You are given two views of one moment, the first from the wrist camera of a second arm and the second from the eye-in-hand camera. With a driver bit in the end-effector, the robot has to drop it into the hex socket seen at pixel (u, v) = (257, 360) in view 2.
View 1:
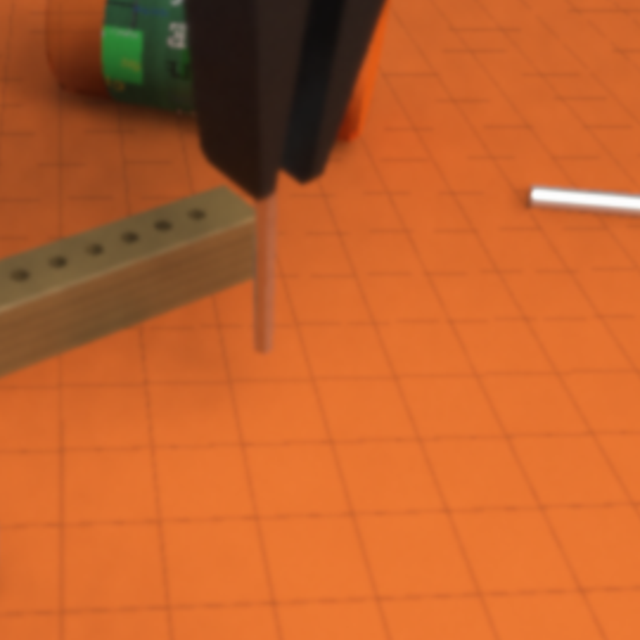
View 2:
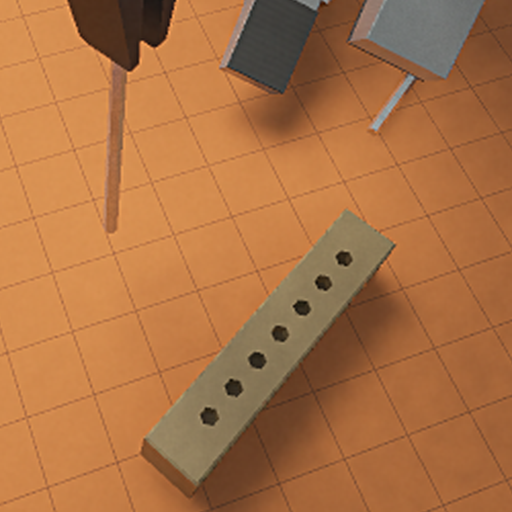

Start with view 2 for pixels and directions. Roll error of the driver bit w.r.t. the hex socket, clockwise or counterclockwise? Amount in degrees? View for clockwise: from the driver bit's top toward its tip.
Hard to tell from this view: probably between 20 degrees clockwise and 13 degrees counterclockwise. I'd look again from closer, or from another side.
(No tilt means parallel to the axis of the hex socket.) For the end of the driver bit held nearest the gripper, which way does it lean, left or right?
left
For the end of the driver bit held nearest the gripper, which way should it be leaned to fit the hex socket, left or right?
right
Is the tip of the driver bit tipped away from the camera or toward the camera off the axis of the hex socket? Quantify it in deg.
Toward, 19 degrees
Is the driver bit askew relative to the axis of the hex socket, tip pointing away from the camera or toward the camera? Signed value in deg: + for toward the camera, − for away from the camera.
19
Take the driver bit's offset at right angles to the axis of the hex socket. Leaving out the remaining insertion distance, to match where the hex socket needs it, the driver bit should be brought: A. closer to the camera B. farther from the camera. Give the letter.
A
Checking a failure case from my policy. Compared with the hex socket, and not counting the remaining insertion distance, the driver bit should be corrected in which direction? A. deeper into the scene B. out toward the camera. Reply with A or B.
B
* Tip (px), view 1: (263, 346)
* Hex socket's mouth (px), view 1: (129, 237)
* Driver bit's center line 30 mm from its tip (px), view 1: (265, 240)
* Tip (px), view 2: (110, 229)
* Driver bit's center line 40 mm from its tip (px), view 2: (118, 78)
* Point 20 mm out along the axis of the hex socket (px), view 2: (275, 328)
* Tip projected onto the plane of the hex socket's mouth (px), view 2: (109, 237)
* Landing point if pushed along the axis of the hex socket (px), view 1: (261, 364)
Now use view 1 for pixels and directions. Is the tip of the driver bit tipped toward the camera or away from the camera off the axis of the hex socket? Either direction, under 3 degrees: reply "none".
Away
